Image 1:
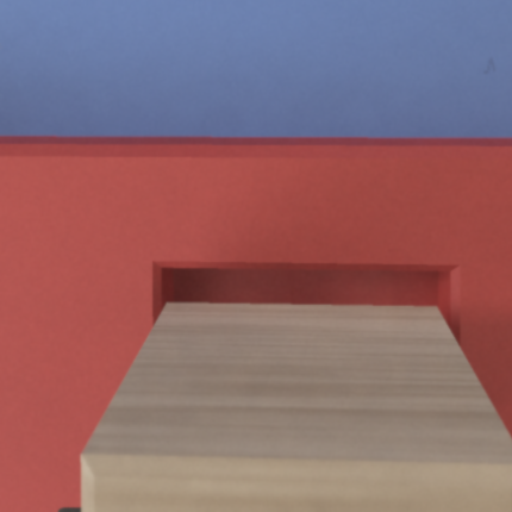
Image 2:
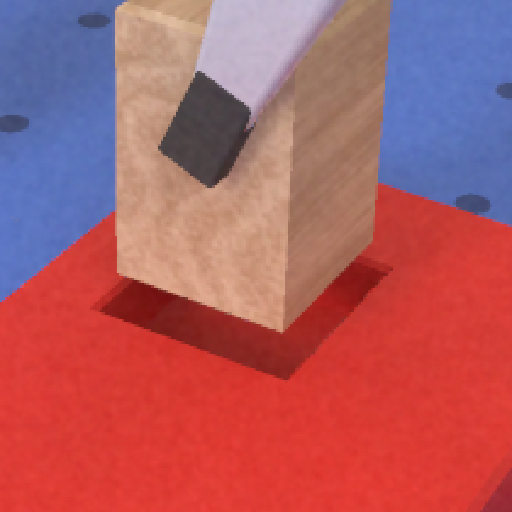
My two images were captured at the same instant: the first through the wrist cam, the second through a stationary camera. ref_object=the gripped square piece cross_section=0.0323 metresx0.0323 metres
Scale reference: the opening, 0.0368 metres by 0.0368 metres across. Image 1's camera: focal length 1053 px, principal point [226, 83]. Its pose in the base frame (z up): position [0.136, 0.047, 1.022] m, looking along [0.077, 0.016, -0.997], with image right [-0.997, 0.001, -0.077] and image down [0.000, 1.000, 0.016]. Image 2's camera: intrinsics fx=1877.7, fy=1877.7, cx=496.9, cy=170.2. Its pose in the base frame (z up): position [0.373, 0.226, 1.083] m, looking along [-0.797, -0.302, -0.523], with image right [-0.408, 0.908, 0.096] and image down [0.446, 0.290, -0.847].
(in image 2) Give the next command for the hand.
It's lined up and straight, so push it straight in.
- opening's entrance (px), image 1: [304, 415]
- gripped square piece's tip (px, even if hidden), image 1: [300, 435]
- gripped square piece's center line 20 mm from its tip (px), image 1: [300, 503]
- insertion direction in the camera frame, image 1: [0.08, -0.02, 1.00]
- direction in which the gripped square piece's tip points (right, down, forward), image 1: [0.07, -0.02, 1.00]
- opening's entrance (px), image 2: [246, 287]
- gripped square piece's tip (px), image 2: [247, 261]
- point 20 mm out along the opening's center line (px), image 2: [249, 191]
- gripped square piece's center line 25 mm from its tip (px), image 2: [252, 138]
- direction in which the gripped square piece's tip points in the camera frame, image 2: [-0.10, 0.85, 0.52]
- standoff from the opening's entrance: 5.9 mm
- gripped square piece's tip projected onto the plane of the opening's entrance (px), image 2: [246, 289]
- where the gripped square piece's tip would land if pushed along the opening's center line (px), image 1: [301, 418]
